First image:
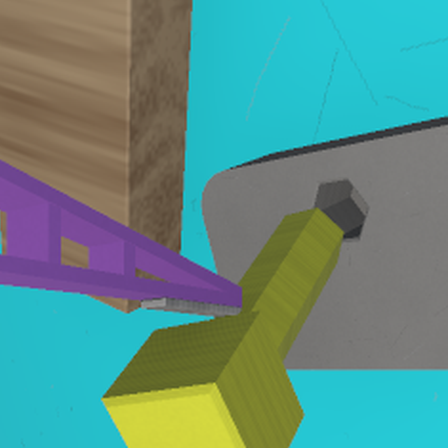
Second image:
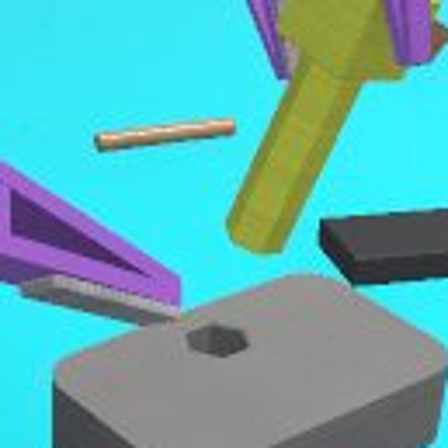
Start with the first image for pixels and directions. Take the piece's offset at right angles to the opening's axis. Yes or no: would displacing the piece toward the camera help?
No

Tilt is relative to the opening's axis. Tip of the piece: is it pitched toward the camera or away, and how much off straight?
Away, 9°

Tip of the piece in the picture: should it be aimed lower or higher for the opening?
lower

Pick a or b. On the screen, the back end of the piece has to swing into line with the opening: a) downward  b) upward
b
